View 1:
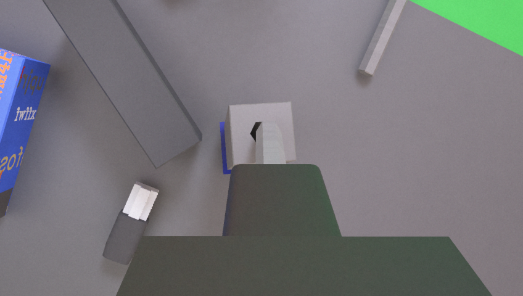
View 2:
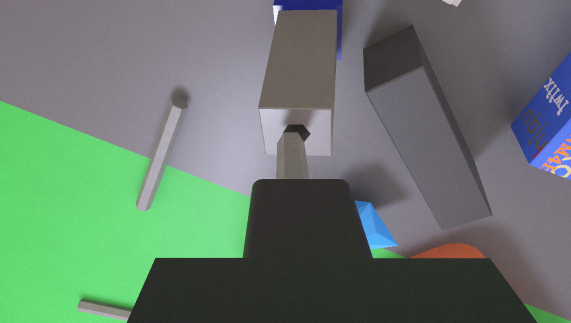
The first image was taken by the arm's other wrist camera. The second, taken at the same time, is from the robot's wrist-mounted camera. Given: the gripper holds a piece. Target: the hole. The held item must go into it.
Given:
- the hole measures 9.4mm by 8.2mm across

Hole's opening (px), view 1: [262, 132]
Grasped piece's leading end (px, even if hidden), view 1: [268, 131]
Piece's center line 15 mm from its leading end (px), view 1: [269, 146]
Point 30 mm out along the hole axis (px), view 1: [275, 121]
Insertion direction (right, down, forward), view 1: [-0.12, 0.08, 0.99]
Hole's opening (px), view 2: [296, 133]
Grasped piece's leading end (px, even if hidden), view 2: [290, 143]
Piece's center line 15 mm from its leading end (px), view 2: [291, 160]
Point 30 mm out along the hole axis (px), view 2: [287, 207]
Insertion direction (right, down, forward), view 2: [0.10, -0.75, 0.66]
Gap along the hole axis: 4 mm
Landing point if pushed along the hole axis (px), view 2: [291, 133]
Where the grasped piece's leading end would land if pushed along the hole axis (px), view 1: [266, 132]
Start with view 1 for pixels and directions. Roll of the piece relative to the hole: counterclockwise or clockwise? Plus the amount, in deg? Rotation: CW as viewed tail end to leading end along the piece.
3° clockwise
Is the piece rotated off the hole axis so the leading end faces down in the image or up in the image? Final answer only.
Up
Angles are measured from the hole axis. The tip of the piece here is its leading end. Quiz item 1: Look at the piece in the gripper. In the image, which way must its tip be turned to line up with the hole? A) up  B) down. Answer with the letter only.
B
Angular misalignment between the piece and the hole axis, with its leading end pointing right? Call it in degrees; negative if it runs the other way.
6
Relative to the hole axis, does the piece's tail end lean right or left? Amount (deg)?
6° left
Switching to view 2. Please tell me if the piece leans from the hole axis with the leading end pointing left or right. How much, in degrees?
4° left
